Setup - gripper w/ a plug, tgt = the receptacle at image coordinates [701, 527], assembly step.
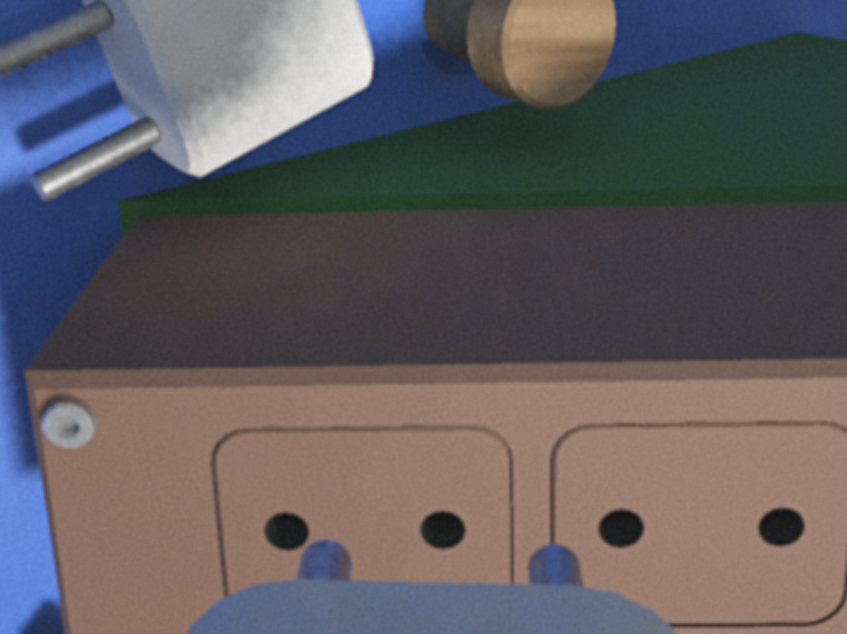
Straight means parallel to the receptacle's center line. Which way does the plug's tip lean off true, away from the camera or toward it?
Away

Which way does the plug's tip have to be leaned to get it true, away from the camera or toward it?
Toward

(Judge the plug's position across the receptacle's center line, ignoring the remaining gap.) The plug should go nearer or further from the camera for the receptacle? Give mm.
Further, 28.8 mm.

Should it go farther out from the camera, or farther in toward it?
Farther out from the camera, 28.8 mm.

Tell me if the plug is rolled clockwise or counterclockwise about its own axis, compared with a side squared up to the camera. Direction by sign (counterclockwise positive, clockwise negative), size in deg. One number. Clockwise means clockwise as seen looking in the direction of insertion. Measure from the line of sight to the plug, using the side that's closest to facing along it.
+2

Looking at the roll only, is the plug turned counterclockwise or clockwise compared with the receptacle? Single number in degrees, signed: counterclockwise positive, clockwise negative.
-1

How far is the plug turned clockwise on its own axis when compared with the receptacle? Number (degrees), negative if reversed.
+1

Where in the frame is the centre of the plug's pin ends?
(439, 561)

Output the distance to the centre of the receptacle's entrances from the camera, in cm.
14.1 cm

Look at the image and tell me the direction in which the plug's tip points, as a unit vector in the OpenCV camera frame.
[0.04, -0.19, 0.98]

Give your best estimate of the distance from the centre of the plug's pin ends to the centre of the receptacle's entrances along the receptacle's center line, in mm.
33.8 mm

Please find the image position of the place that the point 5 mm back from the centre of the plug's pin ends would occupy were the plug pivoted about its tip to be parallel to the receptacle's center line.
(439, 605)

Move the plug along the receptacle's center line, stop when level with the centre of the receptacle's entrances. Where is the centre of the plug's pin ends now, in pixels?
(440, 354)

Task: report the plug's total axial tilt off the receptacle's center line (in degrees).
5 deg
